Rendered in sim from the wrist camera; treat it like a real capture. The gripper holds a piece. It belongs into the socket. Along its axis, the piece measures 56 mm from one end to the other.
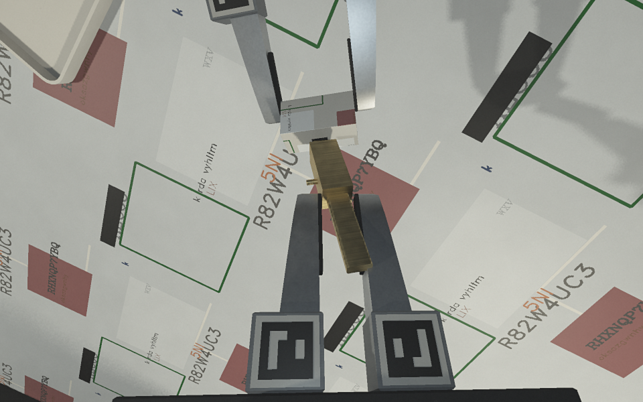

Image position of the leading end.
[320, 142]
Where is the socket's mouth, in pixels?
[320, 140]
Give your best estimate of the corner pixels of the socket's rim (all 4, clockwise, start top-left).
[311, 139], [326, 137], [328, 141], [313, 143]
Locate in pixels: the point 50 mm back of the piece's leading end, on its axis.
[353, 249]
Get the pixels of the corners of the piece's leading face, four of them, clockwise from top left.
[313, 140], [326, 139], [326, 143], [313, 145]
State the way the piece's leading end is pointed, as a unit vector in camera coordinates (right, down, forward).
[-0.19, -0.72, 0.67]
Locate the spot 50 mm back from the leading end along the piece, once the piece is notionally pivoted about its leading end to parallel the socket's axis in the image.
[325, 271]
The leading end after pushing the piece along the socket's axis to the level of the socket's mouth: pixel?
[320, 140]
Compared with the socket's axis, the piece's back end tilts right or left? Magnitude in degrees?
Right, 9 deg
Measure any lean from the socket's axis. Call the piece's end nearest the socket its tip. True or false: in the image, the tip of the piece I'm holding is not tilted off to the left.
False
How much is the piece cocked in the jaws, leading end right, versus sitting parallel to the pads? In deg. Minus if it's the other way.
-10
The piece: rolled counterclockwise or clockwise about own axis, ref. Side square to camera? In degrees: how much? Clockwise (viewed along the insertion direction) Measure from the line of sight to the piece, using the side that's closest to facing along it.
Unclear from this view: somewhere between 39 deg clockwise and 10 deg clockwise. I'd look again from closer, or from another side.
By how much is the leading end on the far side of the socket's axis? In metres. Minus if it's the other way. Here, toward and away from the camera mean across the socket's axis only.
0.000
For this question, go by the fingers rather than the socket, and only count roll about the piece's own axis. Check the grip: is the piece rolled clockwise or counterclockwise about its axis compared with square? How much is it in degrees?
Hard to tell from this view: somewhere between 21 deg clockwise and 8 deg counterclockwise. A closer look or another angle would help.
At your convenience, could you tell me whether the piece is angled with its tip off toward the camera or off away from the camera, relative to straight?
Away
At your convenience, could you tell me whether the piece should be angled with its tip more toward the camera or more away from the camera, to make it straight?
Toward
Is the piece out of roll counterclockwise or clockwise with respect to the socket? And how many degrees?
Hard to tell from this view: somewhere between 17 deg clockwise and 12 deg counterclockwise. A closer look or another angle would help.
